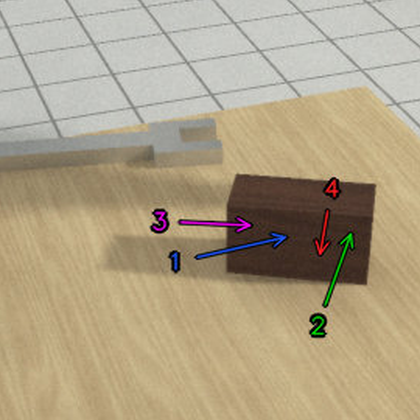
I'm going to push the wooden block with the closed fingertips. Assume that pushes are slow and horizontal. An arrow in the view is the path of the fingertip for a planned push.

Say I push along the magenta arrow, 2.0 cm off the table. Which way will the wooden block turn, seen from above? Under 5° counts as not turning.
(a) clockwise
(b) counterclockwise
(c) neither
c
